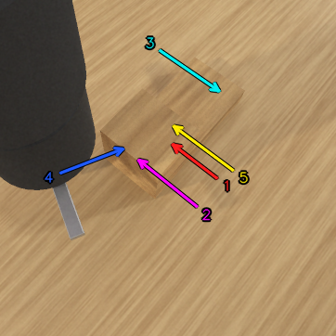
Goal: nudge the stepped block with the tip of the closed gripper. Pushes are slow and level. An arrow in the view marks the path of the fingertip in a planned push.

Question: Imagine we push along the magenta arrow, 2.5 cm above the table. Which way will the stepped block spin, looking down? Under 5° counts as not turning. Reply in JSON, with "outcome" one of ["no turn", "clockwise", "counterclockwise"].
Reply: {"outcome": "clockwise"}
